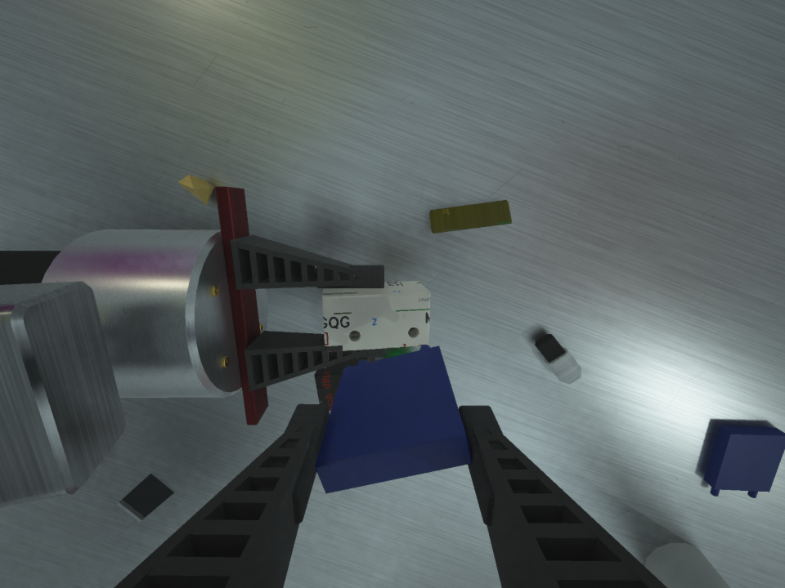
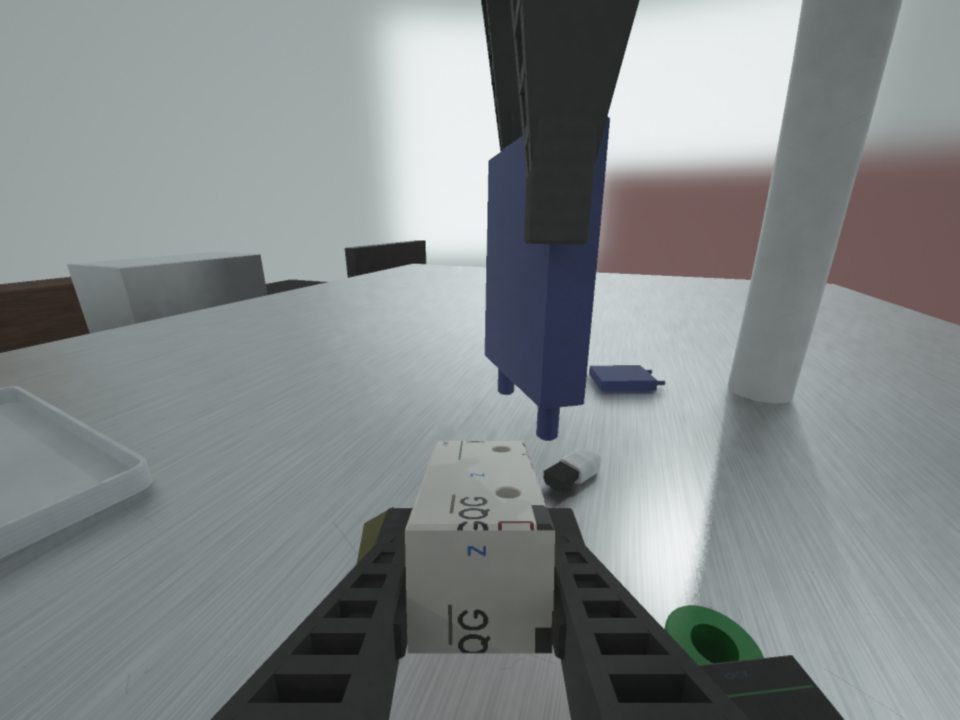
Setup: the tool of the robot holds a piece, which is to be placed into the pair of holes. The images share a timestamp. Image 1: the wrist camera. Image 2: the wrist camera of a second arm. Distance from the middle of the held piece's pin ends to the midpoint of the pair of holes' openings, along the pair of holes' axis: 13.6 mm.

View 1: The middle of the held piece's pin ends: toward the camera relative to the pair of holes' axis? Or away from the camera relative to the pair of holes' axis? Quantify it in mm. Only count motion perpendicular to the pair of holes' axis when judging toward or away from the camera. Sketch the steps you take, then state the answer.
View 1: tip at x=394, y=356, pair of holes at x=384, y=334
View 2: tip at x=523, y=412, pair of holes at x=504, y=467
Let g be the gap along the axis, d the offset away from view 1's camera, and s the offset to the right in view 1
s ≈ 0.6 mm
In view 1 it looks 10.5 mm out along the axis: 0.4 g + 0.92 d = 10.5
In view 2 it looks 13.6 mm out along the axis: 0.93 g + 0.14 d + 0.34 s = 13.6
Solving: g = 13.6 mm, d = 5.5 mm
Final answer: away, 5.5 mm
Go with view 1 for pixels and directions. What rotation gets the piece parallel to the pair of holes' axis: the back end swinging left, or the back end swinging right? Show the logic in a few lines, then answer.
Tip at x=394, y=356
50 mm back along its center line: x=393, y=434
If it were straight, that would be at x=421, y=431
The difference has a component of 27.6 px left
At about 3.4 px/mm, that's 27.6 / 3.4 = 8.1 mm
Its back end leans asin(8.1 / 50) = 9° that way, so its tip points right
Final answer: right
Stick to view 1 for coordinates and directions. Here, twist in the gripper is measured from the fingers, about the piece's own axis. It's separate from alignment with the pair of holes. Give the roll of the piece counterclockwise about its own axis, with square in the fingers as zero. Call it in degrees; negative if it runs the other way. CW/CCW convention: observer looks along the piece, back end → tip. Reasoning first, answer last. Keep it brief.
Across its tip, its midline runs from x=358, y=364 to x=430, y=347
Square in the fingers, that would run from x=356, y=356 to x=431, y=356
So it's rolled about 15° counterclockwise
Final answer: 15
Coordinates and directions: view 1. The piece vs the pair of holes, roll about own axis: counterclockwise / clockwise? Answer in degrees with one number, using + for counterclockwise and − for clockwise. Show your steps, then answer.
Across its tip, its midline runs from x=358, y=364 to x=430, y=347
Matched to the pair of holes, that would run from x=356, y=356 to x=431, y=356
So it's rolled about 15° counterclockwise
Final answer: 15
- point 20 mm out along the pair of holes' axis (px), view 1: x=391, y=352
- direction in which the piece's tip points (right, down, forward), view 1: [0.01, -0.28, 0.96]
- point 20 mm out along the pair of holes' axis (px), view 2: x=504, y=389
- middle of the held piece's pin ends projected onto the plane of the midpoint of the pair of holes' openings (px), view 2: x=523, y=464
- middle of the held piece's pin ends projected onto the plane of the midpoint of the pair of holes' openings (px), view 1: x=389, y=343
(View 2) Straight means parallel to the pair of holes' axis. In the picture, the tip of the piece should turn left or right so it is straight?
right
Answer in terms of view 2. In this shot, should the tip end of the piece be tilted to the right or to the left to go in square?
It should be tilted to the right.
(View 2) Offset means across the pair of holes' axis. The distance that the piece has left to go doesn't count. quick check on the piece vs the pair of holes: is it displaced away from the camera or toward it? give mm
away from the camera, 2.7 mm
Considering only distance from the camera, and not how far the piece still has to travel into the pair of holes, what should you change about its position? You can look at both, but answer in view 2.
Move it closer to the camera
